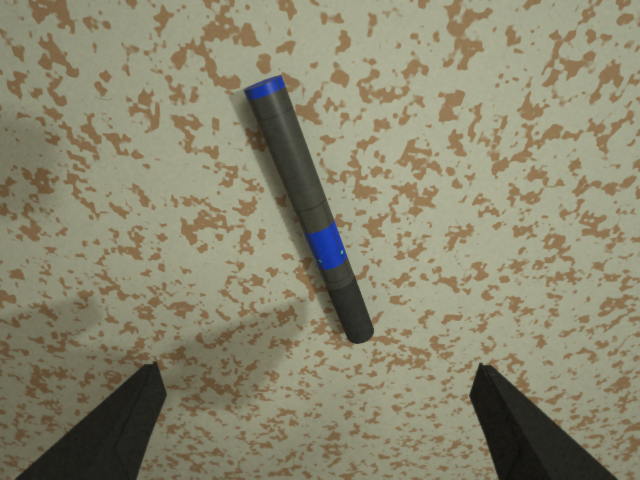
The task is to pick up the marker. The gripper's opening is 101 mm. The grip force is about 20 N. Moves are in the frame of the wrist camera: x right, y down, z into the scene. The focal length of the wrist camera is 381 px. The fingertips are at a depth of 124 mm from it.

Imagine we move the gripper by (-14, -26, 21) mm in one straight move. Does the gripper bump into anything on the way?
No.

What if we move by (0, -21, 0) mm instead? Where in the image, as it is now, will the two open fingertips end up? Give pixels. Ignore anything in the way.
(162, 314) and (473, 315)

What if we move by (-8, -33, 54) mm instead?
(193, 265) and (410, 266)
